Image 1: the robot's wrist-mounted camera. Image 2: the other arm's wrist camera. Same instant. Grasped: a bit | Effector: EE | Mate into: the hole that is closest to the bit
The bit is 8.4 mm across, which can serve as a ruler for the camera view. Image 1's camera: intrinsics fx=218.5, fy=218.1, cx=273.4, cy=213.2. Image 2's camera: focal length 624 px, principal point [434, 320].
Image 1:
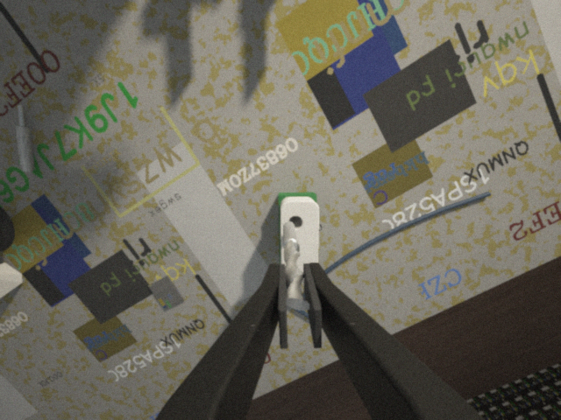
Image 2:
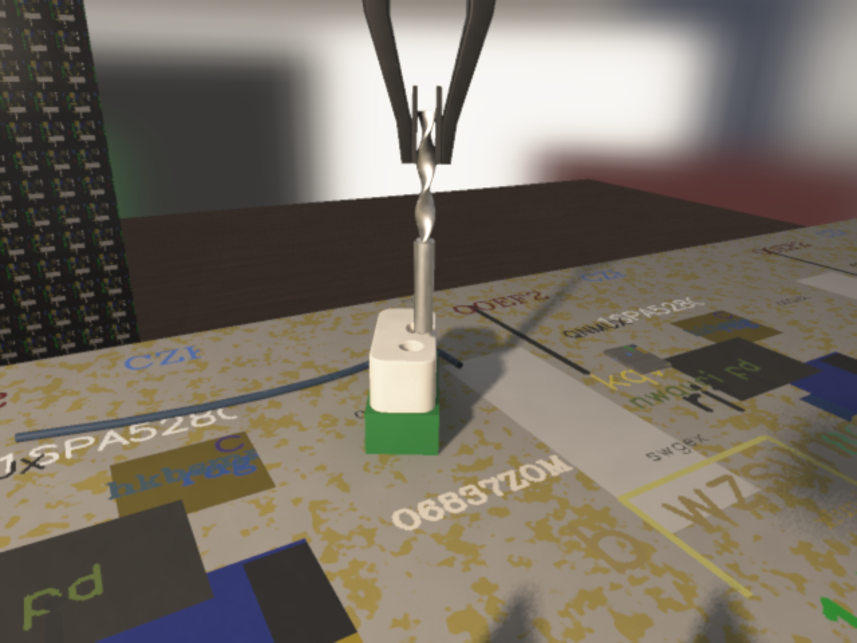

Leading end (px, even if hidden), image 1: [288, 226]
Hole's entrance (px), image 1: [295, 222]
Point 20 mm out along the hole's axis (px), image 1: [297, 230]
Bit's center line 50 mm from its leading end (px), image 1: [291, 252]
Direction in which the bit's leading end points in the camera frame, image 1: [0.04, -0.20, 0.98]
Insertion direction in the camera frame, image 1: [0.04, -0.20, 0.98]
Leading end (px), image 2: [423, 331]
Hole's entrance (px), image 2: [411, 345]
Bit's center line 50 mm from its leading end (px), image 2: [425, 219]
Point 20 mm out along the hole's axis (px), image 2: [411, 303]
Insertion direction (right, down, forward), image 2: [-0.02, 0.93, 0.37]
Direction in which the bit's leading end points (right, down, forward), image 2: [-0.02, 0.93, 0.37]
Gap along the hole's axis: 7 mm
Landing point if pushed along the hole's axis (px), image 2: [422, 345]
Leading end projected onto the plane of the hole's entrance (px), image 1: [288, 224]
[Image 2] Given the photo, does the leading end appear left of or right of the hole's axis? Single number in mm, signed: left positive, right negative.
-5
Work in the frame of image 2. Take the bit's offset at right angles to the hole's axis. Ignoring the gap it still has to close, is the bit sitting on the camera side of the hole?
No
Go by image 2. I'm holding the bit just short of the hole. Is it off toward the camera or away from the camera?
It's off away from the camera.
